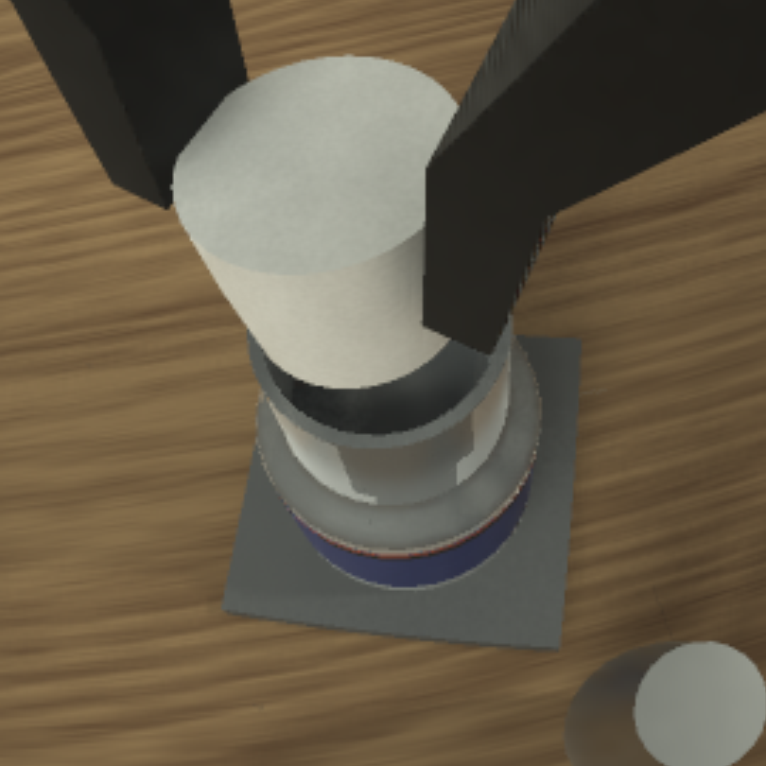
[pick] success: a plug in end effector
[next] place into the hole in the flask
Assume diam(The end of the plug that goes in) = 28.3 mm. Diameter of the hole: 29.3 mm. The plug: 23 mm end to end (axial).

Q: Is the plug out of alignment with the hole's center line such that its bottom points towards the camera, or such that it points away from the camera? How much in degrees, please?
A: towards, 10°
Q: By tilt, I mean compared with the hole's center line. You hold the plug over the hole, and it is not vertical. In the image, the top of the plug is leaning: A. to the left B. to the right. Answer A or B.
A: A
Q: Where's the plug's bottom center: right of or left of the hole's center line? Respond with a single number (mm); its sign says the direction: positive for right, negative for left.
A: -1.6
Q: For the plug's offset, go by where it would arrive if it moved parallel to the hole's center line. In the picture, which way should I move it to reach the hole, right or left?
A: right
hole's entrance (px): (378, 322)
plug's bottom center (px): (358, 295)
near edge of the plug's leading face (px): (377, 385)
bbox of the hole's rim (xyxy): [261, 221, 497, 434]
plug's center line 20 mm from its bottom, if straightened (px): (336, 201)
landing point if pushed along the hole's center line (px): (365, 324)
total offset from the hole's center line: 1.6 mm
